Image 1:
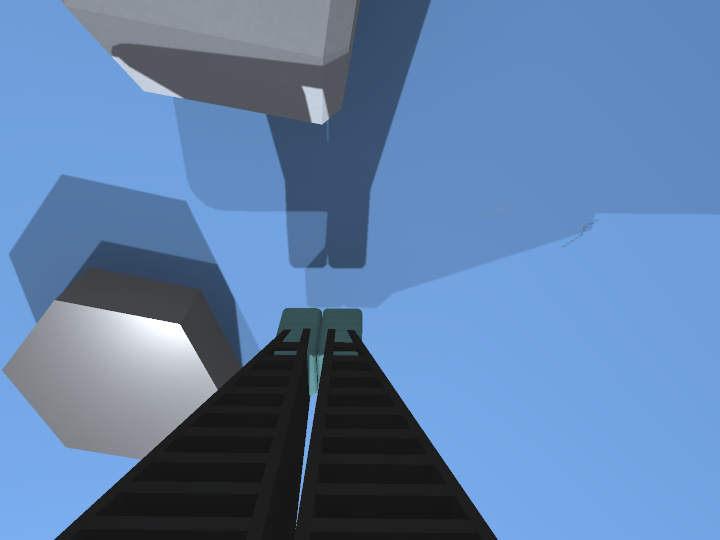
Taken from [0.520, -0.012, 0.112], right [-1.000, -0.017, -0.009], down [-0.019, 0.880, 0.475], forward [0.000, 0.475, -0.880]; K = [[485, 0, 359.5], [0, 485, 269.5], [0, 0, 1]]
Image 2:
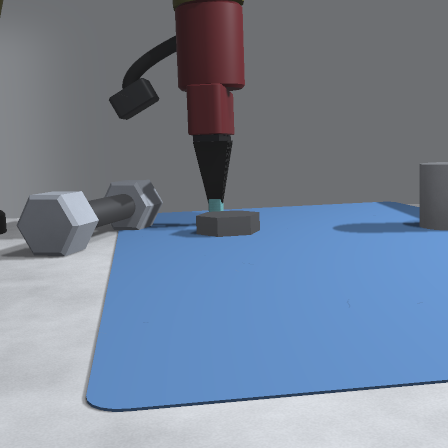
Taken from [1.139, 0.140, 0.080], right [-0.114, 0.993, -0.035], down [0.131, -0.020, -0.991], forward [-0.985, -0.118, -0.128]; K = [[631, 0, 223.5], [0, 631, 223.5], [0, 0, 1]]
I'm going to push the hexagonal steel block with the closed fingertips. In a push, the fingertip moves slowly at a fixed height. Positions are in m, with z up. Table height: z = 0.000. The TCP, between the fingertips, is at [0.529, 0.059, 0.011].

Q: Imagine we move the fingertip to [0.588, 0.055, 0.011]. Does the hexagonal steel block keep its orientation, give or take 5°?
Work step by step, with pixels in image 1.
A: The push goes from [323, 328] to [87, 311].
In image 1, it goes mostly left.
The center of mass is at [131, 370]. Projected to the push's height, it's at [126, 377].
The push's line passes above the center of mass.
Pushing left, above the center of mass, turns it counterclockwise.
Answer: No.

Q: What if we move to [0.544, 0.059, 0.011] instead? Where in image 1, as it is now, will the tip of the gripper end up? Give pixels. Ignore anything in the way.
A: [262, 327]

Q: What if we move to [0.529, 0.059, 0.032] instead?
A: [315, 384]

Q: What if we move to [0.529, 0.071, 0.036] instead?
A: [315, 438]

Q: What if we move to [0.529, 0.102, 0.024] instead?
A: [322, 483]
